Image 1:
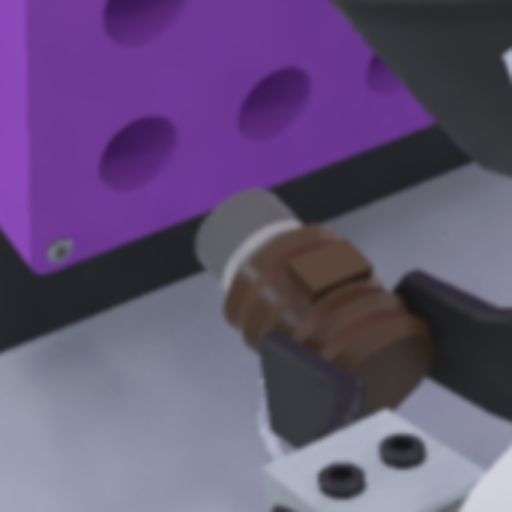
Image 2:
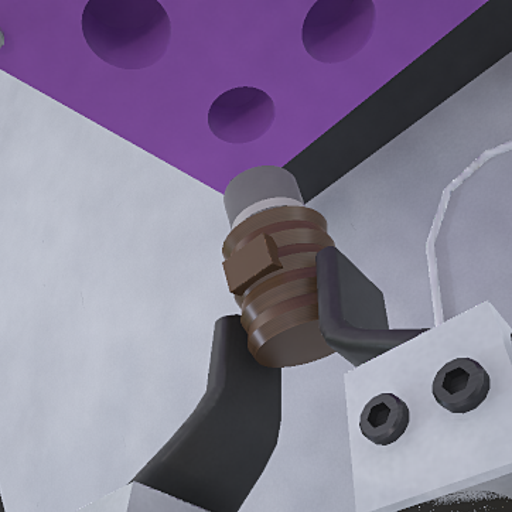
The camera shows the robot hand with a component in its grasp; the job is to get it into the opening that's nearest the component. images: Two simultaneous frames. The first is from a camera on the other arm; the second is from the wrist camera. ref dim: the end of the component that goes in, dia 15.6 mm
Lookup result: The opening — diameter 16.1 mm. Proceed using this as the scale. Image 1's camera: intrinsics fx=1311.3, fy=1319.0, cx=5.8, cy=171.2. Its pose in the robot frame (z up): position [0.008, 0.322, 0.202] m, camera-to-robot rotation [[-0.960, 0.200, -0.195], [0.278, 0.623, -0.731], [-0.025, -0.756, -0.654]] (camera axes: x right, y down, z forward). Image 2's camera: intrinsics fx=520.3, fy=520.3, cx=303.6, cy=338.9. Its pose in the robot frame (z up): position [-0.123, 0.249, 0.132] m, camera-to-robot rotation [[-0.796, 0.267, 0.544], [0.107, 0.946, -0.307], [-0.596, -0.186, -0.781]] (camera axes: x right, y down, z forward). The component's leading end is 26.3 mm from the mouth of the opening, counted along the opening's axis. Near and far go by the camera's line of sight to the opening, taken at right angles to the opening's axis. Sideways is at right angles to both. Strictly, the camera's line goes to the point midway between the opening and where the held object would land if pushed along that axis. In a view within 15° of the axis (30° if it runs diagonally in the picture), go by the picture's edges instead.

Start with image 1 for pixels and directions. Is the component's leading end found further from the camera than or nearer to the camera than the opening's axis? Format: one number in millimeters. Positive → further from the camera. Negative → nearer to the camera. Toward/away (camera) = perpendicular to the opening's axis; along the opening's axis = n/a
-2.6
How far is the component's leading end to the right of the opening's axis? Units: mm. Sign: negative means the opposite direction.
3.6
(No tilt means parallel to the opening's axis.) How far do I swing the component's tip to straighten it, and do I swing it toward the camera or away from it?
2.0°, away from the camera
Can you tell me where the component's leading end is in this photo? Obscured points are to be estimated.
(235, 225)
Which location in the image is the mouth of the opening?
(139, 154)
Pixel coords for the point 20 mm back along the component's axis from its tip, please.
(311, 311)
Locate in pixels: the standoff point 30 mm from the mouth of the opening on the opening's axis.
(238, 262)
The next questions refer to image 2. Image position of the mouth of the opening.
(242, 116)
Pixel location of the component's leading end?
(259, 191)
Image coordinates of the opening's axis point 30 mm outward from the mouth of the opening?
(271, 217)
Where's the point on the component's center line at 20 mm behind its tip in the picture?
(285, 272)
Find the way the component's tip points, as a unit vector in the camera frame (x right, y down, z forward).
[-0.28, -0.89, 0.37]
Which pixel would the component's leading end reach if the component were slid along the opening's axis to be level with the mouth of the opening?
(234, 102)
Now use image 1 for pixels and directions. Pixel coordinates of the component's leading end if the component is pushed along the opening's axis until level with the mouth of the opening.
(147, 133)
